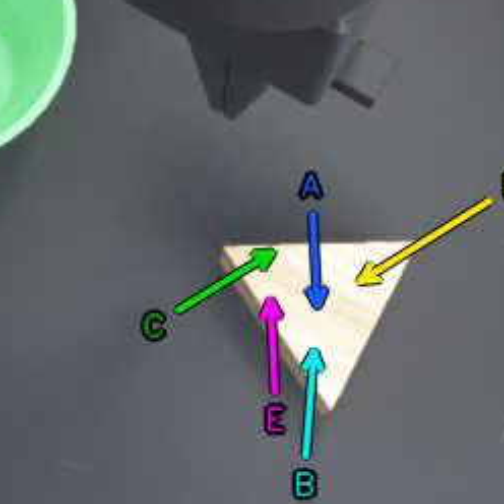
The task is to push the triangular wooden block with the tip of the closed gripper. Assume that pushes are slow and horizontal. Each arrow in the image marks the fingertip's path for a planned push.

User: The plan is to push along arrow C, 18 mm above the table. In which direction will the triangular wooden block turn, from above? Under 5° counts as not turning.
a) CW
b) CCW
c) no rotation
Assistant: a
